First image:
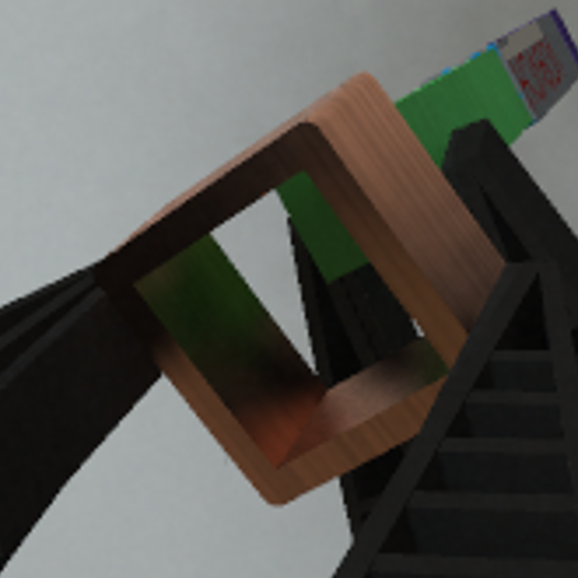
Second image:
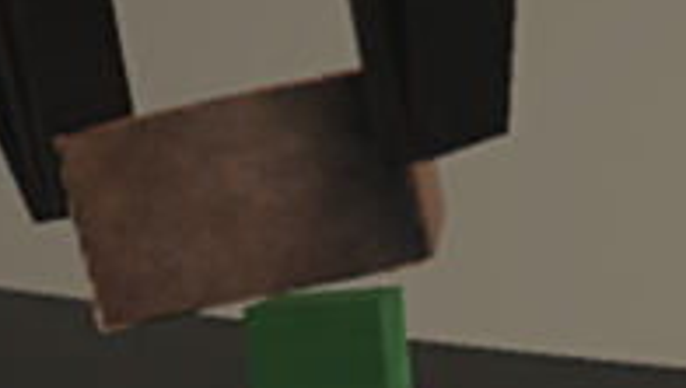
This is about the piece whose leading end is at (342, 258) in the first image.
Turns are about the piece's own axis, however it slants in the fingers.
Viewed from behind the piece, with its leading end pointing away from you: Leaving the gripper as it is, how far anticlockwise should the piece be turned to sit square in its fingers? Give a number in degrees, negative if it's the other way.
-29.8
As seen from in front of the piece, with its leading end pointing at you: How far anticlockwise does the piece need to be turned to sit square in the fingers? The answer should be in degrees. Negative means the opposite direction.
29.8
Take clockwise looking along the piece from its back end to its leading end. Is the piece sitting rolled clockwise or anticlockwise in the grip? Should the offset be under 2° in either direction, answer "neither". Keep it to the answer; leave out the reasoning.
Anticlockwise
